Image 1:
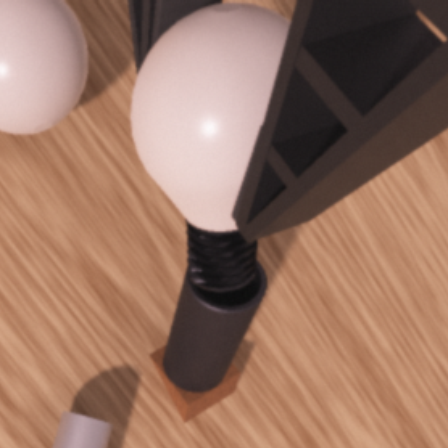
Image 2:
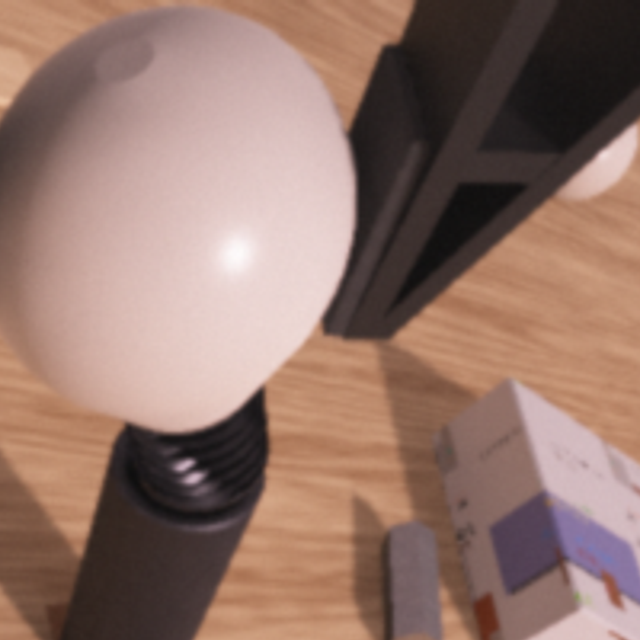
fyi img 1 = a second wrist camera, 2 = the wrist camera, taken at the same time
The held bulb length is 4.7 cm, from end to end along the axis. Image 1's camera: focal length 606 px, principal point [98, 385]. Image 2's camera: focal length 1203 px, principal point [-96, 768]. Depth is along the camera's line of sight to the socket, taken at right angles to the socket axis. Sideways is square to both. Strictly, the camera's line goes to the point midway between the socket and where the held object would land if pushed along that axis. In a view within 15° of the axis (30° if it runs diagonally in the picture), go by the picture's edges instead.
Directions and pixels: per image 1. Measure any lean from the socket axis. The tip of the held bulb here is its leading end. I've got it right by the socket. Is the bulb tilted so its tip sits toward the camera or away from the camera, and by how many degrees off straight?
Tip toward the camera, 15°
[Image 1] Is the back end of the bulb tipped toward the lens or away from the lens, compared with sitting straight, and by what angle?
Away from the lens, 15°
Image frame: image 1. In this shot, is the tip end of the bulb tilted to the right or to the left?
It's tilted to the right.
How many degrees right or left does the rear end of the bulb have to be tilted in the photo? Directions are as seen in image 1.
15° right.
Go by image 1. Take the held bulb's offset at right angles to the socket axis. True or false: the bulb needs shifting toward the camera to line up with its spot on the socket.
False
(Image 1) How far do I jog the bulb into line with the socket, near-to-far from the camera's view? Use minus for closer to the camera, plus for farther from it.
+2.0 mm
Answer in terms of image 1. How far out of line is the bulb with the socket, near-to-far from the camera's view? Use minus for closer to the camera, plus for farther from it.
-2.0 mm
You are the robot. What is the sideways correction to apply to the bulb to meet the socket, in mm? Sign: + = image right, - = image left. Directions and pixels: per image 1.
+1.4 mm
